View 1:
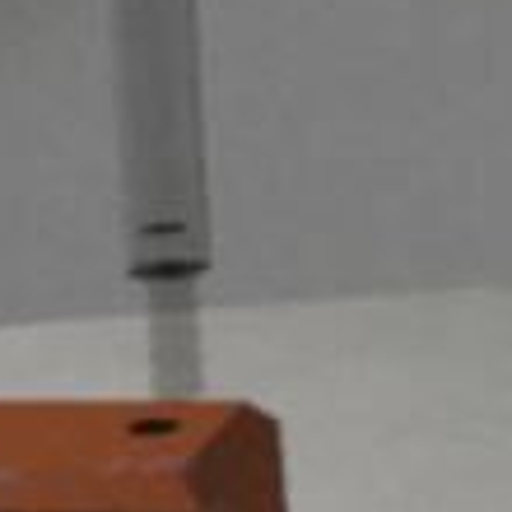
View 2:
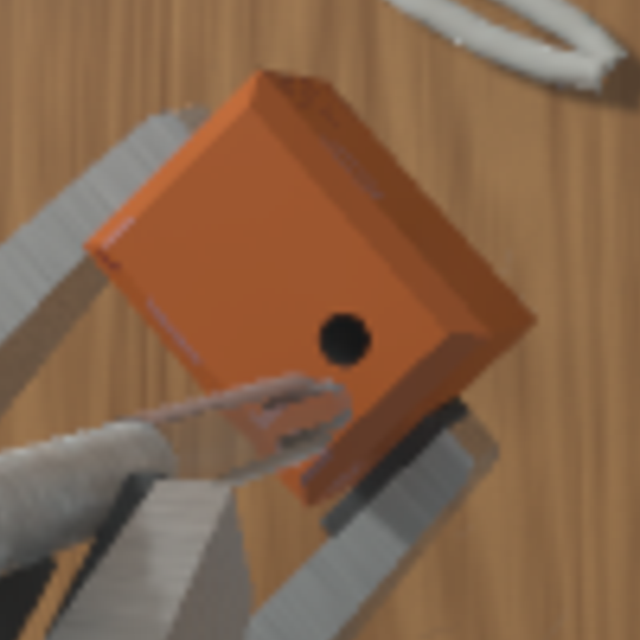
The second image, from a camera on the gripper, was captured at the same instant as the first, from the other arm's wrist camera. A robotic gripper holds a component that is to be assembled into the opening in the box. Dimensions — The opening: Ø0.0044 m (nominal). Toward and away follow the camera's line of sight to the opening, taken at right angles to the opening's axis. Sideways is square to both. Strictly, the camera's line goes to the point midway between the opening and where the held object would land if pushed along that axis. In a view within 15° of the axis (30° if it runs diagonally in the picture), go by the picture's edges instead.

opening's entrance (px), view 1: (153, 426)
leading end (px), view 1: (178, 394)
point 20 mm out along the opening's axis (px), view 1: (131, 165)
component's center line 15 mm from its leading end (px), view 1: (161, 191)
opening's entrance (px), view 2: (344, 339)
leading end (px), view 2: (330, 406)
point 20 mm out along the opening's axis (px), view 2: (269, 356)
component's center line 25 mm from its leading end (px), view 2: (229, 438)
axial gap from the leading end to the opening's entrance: 3.7 mm
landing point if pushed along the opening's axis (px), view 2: (343, 402)
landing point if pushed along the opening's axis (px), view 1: (183, 441)
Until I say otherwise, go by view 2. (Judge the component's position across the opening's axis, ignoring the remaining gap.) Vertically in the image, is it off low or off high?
Low
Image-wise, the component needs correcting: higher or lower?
Higher
